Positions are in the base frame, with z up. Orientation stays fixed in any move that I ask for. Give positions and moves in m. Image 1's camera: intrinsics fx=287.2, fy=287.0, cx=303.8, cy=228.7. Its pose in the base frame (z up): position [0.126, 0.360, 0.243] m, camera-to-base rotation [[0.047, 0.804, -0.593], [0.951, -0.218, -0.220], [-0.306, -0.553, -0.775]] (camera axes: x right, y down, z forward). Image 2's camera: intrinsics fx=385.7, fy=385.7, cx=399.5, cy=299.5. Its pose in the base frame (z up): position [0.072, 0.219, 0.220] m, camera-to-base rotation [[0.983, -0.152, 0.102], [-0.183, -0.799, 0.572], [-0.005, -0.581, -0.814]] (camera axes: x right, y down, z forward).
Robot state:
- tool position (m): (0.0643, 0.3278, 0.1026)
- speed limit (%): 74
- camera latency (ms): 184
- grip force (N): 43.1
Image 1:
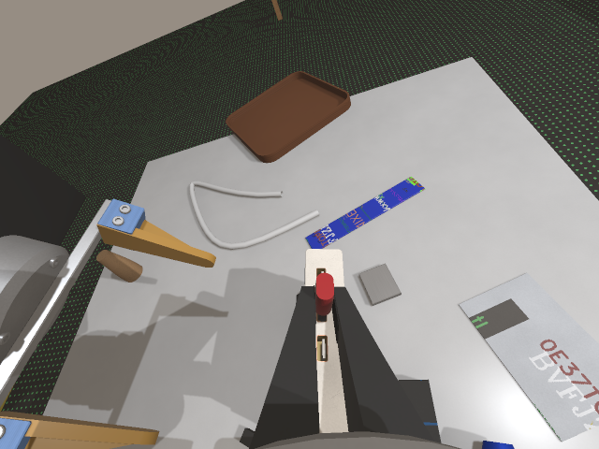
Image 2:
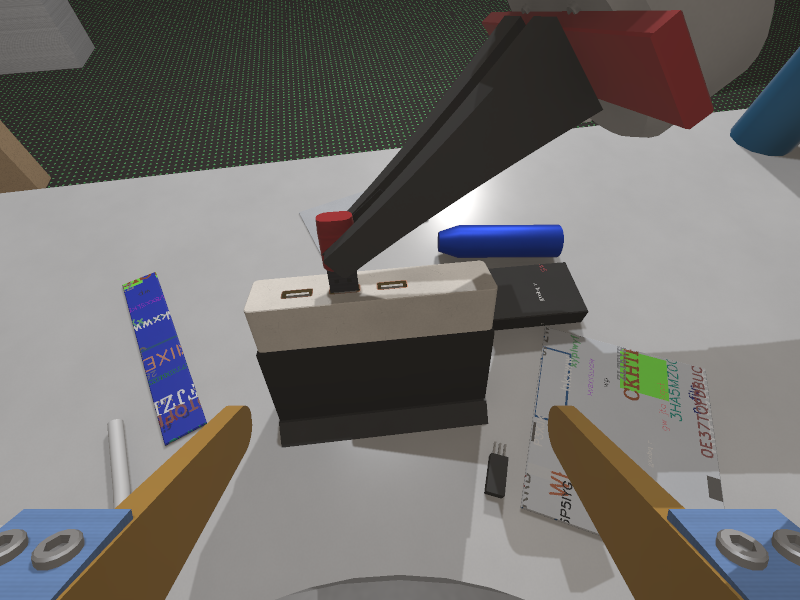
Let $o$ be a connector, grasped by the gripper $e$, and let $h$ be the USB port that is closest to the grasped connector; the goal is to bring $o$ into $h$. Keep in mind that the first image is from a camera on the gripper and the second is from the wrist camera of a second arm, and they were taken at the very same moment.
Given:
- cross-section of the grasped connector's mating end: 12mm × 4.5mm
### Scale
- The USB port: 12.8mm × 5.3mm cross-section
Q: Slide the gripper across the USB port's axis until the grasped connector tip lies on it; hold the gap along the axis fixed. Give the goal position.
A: (0.0643, 0.3278, 0.1026)
